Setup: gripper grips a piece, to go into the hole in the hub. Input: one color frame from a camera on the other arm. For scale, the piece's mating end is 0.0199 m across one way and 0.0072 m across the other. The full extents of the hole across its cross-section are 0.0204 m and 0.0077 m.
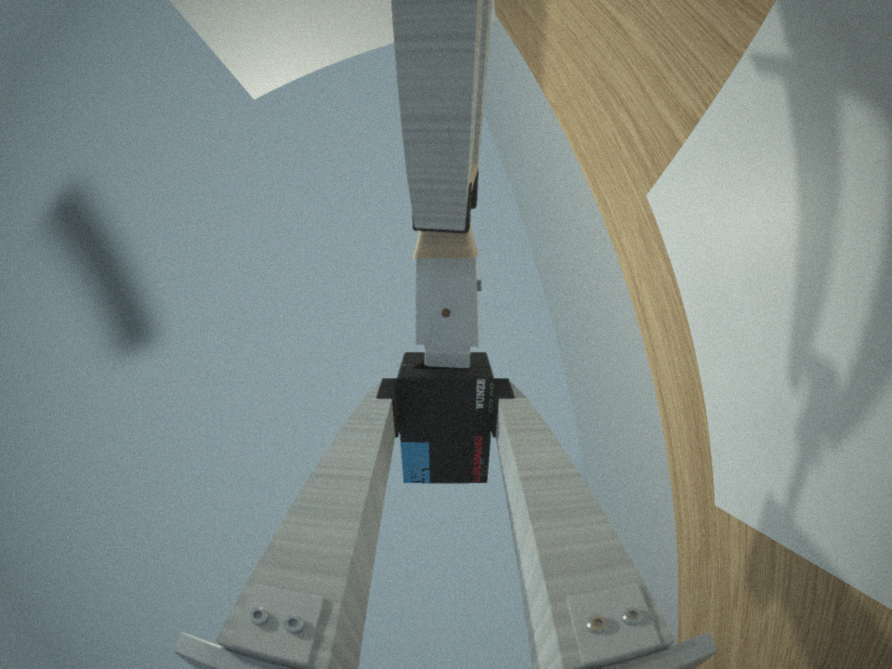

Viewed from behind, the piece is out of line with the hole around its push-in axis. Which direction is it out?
Clockwise

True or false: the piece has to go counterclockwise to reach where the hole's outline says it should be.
True.

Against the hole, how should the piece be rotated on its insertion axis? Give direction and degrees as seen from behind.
Anticlockwise 9°

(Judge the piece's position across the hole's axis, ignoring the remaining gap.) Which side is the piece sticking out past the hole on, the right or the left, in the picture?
right

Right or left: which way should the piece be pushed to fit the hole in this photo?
It should be pushed to the left.
